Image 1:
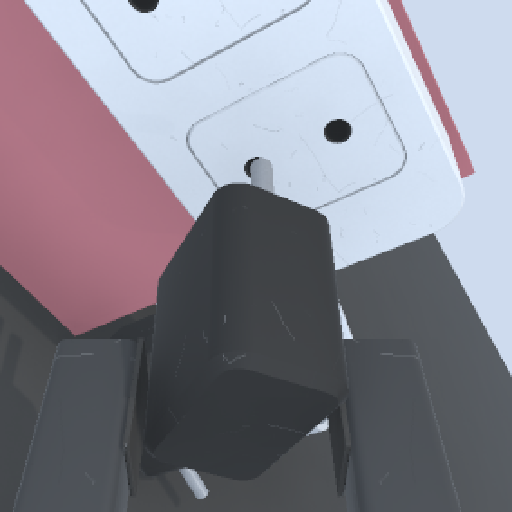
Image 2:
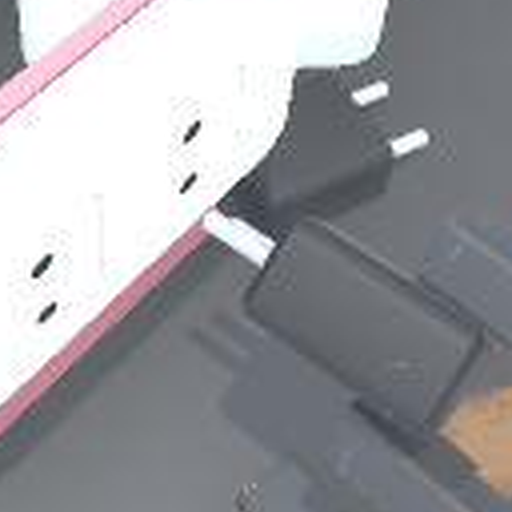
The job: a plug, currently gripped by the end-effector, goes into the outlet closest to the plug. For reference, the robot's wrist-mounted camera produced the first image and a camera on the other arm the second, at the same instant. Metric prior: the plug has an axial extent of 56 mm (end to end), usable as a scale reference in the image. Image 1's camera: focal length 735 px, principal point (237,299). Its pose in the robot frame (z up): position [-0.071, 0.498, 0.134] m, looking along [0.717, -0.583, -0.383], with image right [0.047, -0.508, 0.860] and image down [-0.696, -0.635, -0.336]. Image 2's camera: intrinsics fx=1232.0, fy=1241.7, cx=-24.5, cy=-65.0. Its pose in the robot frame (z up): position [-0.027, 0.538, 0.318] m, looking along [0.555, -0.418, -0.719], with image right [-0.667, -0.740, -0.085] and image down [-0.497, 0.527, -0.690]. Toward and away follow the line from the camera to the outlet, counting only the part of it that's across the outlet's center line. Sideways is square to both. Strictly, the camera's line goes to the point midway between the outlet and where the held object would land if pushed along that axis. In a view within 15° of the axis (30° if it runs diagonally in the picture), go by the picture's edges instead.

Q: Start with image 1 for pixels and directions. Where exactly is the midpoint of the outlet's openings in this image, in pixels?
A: (296,150)
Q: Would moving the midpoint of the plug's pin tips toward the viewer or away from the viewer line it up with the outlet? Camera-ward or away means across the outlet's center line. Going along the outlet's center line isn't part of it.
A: Toward
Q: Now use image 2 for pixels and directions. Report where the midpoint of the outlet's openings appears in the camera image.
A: (190,158)
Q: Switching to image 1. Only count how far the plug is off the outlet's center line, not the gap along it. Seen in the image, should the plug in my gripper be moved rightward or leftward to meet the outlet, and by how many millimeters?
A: Rightward, 12 mm
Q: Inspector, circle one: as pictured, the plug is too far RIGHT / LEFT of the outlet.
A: Left
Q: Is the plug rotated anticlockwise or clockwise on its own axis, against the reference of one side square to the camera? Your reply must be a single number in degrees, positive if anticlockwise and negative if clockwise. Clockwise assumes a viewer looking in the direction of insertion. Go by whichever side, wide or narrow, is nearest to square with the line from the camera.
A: -27.4
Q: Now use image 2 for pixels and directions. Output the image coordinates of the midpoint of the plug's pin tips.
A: (218,220)
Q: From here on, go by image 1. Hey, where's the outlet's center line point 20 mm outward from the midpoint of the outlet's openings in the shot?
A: (298,207)
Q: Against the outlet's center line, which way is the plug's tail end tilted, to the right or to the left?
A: Right
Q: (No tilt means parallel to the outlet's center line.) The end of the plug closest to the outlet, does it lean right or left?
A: It leans left.
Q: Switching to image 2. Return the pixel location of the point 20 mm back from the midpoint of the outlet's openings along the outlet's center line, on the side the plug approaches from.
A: (266,218)
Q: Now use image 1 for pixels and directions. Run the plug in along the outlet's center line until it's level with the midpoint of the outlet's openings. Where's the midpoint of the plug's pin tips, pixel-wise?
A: (241,172)
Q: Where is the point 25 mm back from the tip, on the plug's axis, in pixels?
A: (240,286)
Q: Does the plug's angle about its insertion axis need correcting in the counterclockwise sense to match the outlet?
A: No.
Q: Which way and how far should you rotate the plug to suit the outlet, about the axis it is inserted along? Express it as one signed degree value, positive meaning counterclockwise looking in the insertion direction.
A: -32.3°
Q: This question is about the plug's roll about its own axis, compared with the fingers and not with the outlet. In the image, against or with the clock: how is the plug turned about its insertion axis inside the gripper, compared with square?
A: with the clock
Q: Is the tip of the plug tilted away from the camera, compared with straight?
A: No
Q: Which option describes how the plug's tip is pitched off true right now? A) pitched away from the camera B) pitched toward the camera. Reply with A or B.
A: B
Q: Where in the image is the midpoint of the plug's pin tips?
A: (240,197)
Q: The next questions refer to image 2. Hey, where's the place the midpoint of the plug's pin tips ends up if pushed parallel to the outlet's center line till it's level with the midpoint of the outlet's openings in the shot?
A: (185,194)
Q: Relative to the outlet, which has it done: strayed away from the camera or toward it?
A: away
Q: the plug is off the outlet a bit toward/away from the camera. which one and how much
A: away, 11 mm
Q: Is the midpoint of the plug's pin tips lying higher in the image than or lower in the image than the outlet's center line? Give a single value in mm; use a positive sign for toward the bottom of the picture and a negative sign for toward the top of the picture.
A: 7
